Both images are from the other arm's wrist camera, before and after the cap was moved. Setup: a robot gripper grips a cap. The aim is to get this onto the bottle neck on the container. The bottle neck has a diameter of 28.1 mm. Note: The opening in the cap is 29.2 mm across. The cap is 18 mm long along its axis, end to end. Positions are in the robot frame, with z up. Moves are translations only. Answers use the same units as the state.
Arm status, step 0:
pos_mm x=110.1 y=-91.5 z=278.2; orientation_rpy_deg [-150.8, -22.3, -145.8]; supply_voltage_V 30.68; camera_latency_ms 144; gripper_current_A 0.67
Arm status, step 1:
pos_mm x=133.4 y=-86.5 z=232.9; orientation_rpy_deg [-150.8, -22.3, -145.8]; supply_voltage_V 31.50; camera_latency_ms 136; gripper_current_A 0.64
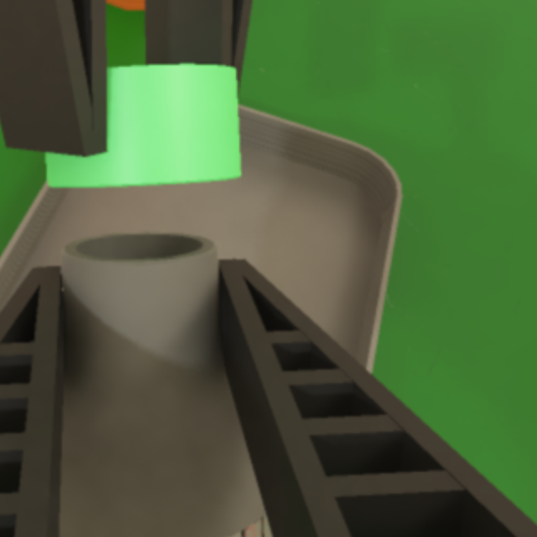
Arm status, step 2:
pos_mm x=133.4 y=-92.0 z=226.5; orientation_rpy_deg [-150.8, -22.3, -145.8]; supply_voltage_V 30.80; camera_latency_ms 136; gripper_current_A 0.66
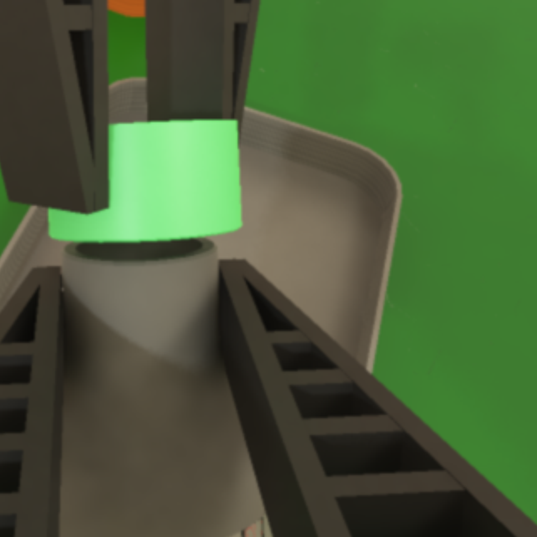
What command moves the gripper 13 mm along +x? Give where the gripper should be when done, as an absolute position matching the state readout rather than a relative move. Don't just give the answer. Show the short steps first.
Now at x=133.4 y=-92.0 z=226.5
Move by x=13.0 y=0.0 z=0.0
x: 133.4 + 13.0 = 146.4
y: -92.0 + 0.0 = -92.0
z: 226.5 + 0.0 = 226.5
So: x=146.4 y=-92.0 z=226.5
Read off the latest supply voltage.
30.80 V
